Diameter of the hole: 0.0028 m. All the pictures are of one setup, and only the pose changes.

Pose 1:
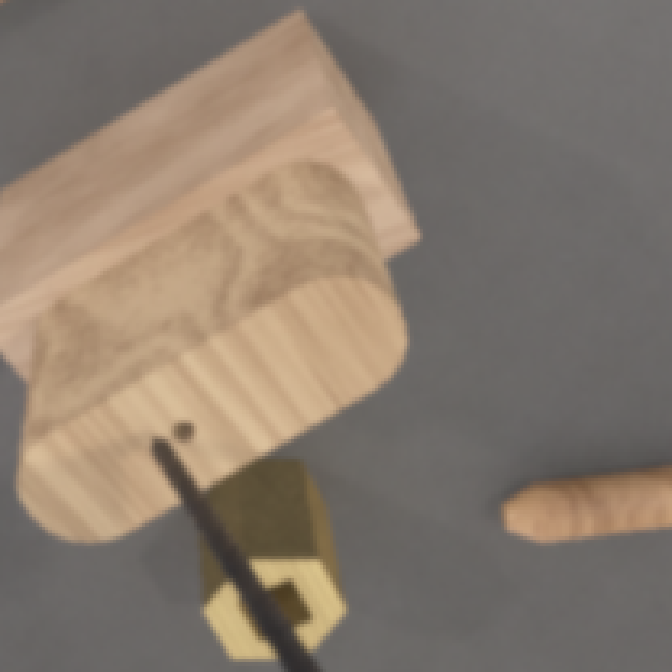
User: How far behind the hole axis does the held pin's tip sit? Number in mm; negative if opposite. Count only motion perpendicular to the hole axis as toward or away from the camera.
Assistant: 0.3

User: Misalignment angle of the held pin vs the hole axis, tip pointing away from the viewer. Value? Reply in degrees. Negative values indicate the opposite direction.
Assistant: 17.1

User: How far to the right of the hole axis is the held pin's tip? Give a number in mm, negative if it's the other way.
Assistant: -3.3
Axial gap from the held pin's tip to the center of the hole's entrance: 0.4 mm

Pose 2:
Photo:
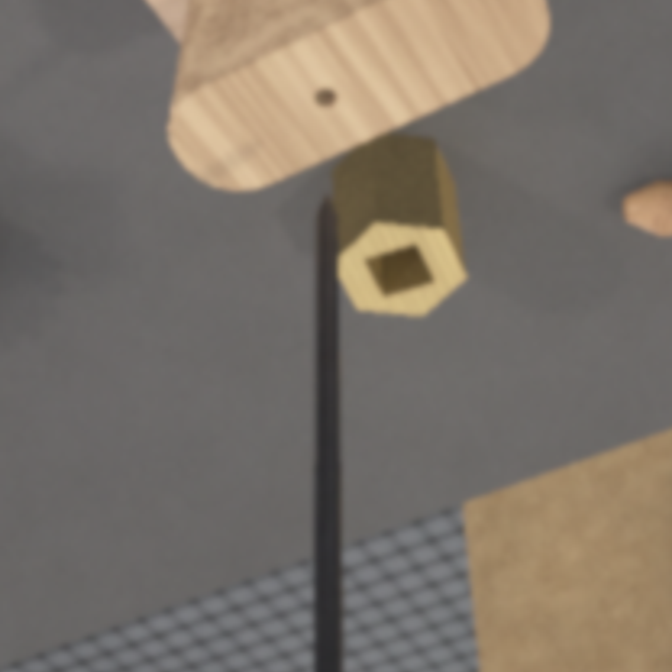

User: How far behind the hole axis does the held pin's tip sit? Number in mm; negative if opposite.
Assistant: 0.0

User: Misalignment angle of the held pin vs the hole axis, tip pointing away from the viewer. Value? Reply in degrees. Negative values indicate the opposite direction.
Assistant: 0.1

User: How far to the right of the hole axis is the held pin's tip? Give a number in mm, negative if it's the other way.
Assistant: 0.1
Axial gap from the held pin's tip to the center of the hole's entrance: 17.8 mm

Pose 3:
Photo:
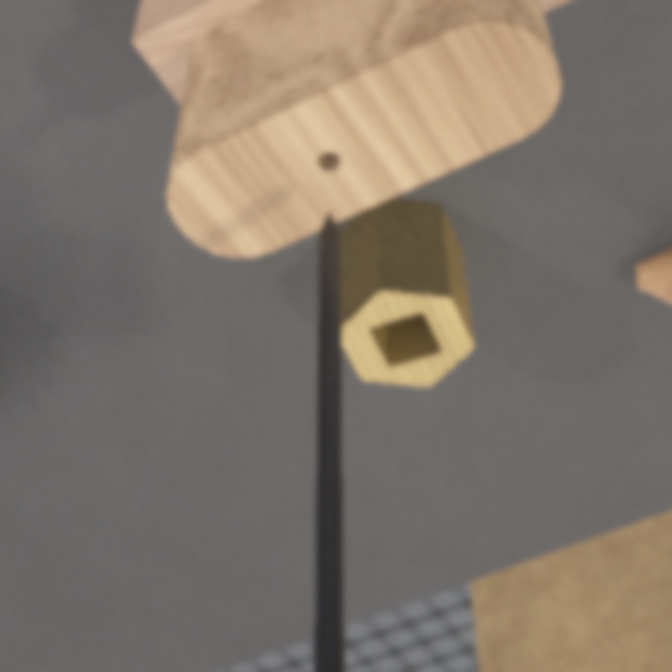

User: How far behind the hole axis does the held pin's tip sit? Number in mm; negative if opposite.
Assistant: 0.0

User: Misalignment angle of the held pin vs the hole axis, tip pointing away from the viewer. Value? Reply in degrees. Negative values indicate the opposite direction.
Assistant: 0.0

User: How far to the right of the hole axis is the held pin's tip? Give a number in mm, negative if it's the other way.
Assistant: 0.0
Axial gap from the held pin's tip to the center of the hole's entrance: 9.3 mm
